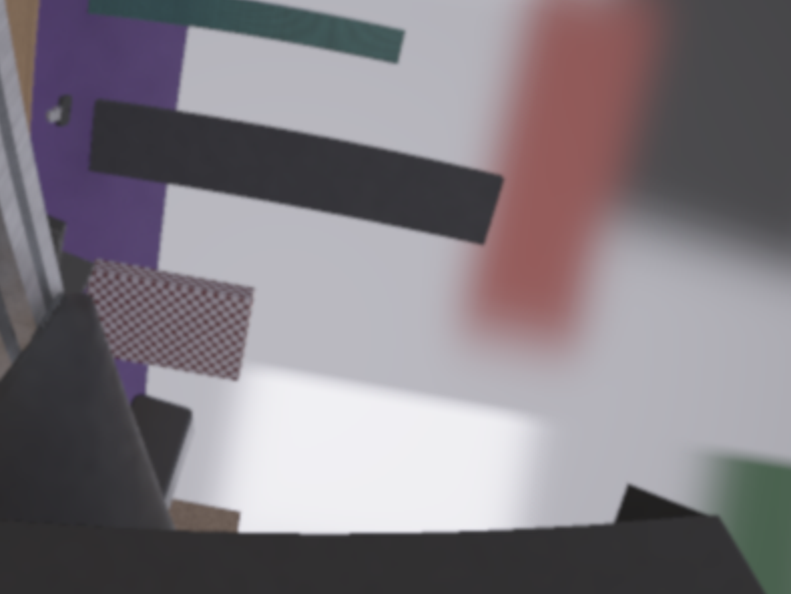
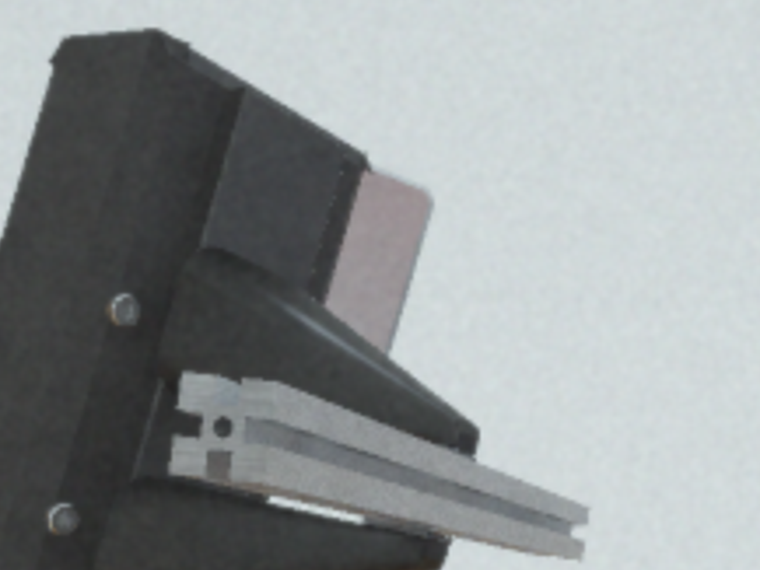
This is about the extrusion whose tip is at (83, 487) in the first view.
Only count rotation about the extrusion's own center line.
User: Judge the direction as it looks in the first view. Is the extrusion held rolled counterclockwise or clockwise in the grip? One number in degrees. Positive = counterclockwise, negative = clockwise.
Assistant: -7
